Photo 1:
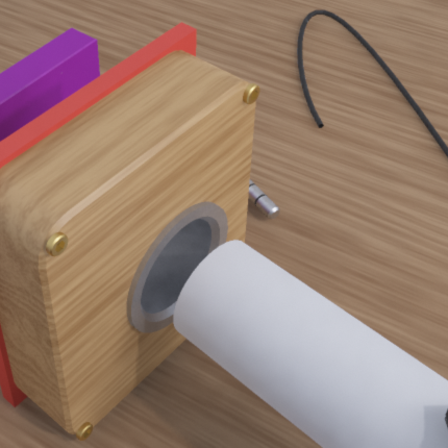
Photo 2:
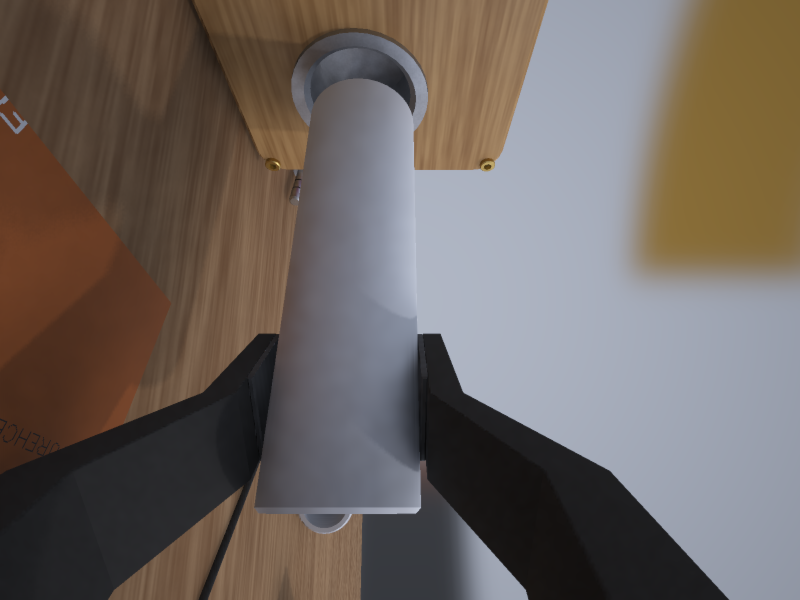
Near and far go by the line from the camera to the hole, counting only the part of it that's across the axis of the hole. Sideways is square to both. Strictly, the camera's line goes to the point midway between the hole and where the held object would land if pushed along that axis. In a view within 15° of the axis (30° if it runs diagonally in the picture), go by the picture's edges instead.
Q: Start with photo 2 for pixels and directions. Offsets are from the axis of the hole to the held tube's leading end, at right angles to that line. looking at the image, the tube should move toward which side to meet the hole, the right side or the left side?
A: the left side
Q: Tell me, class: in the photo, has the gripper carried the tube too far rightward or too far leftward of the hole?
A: It has carried it too far rightward.
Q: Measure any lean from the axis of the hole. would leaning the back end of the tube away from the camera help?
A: yes
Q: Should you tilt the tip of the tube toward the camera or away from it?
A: toward
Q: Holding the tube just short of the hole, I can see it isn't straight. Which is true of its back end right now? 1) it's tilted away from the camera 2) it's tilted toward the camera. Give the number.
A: 2
